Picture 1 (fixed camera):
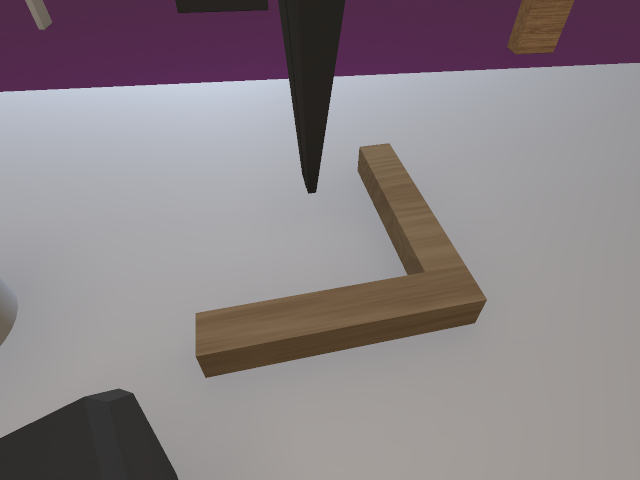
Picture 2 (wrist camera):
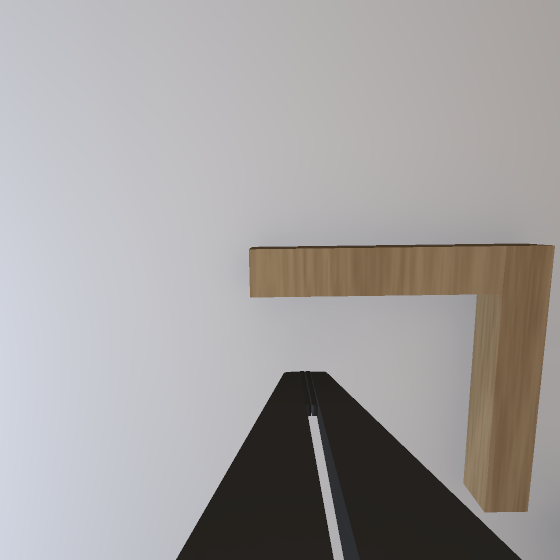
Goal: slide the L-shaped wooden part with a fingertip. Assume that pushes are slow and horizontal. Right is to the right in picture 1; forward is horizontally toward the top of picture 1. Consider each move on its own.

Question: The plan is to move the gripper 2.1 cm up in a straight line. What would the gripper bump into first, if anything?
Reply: Nothing

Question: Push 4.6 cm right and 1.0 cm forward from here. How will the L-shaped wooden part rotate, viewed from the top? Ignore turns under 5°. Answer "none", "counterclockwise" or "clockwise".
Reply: clockwise

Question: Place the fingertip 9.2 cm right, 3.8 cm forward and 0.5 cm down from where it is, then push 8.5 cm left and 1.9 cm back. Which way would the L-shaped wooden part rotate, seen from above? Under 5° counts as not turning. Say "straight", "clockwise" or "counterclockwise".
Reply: counterclockwise

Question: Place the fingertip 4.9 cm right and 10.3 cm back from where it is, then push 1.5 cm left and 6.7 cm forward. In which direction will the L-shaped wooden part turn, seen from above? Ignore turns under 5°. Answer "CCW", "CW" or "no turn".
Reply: CCW

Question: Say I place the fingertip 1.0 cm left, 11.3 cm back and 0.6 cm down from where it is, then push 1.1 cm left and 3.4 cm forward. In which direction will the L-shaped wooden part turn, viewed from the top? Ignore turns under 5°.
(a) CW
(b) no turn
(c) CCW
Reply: a

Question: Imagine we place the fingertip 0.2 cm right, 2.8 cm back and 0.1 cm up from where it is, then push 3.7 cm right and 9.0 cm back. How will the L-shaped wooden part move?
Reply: It slides, and turns counterclockwise by about 25° (seen from above).

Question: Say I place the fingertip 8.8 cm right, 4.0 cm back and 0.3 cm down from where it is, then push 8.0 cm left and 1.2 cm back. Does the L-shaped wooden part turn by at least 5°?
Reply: No.

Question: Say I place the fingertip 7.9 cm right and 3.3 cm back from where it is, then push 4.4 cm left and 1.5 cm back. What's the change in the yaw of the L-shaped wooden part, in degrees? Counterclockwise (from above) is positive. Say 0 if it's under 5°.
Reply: 0

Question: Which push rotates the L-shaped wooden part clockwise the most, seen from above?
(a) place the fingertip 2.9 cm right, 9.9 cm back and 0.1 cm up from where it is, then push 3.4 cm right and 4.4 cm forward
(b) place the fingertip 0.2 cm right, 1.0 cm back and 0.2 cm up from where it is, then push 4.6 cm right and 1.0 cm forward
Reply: (b)

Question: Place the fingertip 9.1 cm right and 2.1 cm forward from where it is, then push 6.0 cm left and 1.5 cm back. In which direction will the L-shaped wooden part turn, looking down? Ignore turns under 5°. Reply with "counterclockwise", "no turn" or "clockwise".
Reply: counterclockwise

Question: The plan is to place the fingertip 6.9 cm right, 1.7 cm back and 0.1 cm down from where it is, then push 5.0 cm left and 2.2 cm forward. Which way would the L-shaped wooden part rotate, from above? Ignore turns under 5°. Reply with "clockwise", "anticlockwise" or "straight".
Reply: anticlockwise
